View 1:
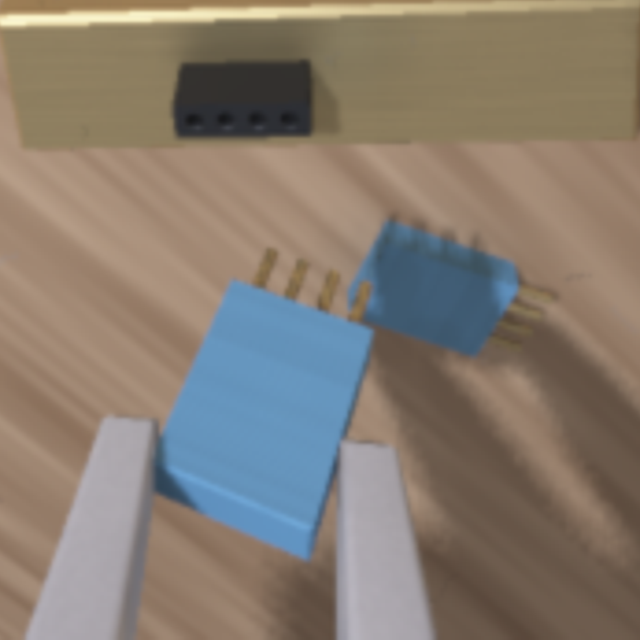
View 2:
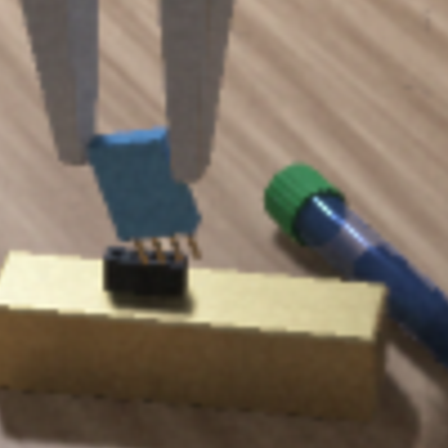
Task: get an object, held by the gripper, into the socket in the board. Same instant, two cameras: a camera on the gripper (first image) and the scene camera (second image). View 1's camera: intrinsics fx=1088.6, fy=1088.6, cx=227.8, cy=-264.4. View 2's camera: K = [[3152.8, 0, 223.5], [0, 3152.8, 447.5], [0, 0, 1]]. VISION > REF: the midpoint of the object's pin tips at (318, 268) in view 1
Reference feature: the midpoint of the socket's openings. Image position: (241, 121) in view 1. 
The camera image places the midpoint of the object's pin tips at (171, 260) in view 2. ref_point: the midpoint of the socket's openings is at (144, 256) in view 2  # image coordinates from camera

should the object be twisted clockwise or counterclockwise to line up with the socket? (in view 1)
counterclockwise
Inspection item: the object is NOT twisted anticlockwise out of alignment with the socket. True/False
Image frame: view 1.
True
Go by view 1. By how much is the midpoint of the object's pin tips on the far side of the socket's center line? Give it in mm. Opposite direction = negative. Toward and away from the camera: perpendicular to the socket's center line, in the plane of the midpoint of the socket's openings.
11.9
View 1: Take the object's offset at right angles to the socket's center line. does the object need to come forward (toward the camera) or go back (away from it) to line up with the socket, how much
forward, 11.9 mm
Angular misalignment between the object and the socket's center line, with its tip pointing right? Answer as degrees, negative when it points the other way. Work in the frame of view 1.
17
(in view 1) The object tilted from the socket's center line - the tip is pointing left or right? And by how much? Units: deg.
17 degrees right
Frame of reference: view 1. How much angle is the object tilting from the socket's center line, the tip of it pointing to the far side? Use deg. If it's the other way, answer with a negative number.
-3
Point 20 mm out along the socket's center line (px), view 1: (226, 269)
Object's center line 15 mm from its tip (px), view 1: (272, 393)
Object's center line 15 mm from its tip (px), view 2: (145, 191)
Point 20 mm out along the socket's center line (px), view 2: (142, 164)
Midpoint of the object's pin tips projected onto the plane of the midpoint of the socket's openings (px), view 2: (172, 297)
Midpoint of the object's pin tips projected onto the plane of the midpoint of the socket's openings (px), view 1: (319, 211)
